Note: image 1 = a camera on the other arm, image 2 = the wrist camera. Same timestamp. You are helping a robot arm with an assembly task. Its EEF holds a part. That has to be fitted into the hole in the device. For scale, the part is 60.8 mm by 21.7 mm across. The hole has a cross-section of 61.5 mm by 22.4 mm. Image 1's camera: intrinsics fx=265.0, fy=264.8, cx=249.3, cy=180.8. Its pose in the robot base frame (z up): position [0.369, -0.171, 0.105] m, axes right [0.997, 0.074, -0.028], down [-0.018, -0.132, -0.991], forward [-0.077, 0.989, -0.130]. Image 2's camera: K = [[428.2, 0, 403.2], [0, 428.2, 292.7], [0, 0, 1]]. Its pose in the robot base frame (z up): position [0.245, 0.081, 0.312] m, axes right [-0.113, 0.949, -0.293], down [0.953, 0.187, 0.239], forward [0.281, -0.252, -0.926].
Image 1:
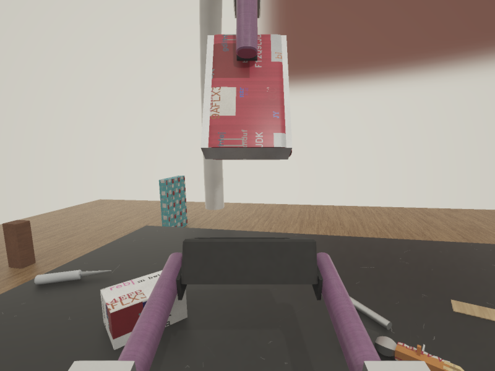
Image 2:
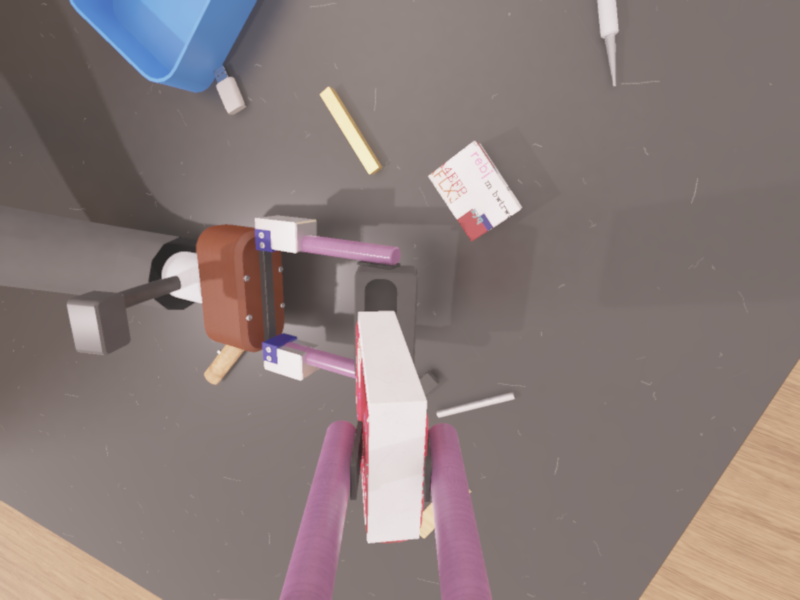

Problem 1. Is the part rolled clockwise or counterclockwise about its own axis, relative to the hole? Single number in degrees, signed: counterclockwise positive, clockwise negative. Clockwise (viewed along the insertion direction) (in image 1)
0
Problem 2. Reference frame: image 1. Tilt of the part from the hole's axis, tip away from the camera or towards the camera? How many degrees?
Towards, 8 deg
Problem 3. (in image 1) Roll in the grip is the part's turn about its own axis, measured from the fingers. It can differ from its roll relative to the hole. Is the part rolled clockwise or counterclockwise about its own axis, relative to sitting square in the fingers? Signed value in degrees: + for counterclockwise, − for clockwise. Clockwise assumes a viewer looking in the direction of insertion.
0
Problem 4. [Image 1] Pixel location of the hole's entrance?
[242, 238]
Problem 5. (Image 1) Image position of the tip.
[247, 153]
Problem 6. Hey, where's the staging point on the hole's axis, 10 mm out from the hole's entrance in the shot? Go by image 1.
[242, 222]
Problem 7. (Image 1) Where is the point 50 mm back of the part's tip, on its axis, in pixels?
[247, 92]
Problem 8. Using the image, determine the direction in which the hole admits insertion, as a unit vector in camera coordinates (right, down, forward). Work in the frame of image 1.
[0.00, 0.98, -0.17]
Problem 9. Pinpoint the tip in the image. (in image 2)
[375, 362]
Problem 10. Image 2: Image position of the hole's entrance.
[380, 321]
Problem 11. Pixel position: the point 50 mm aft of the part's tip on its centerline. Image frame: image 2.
[384, 410]
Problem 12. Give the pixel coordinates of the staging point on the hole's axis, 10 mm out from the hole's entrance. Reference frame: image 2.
[379, 327]
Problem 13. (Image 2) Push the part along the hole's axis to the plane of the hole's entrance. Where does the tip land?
[380, 326]
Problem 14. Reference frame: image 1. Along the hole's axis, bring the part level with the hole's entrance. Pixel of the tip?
[247, 238]
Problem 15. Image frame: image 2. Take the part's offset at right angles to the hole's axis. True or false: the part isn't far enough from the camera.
False
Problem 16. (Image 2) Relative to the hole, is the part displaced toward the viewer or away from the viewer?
Away from the viewer
